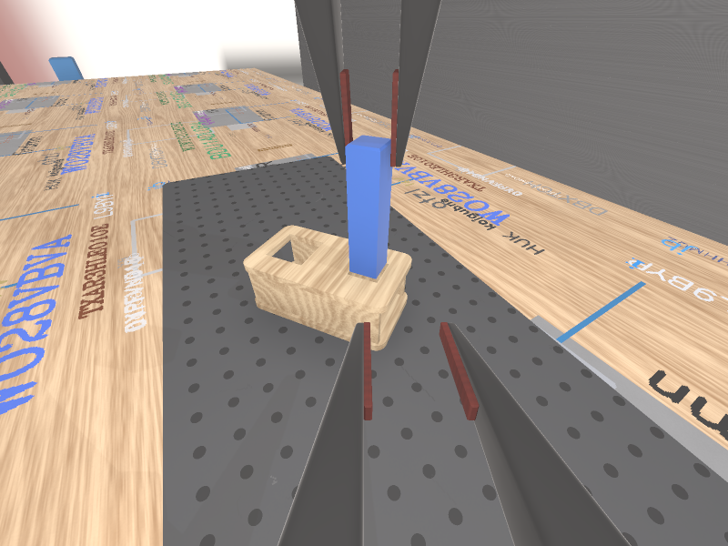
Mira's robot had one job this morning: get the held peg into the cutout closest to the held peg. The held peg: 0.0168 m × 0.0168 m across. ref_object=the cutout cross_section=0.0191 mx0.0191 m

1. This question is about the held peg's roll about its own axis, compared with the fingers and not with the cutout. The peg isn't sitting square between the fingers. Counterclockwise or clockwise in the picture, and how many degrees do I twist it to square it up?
Counterclockwise, 13.0°
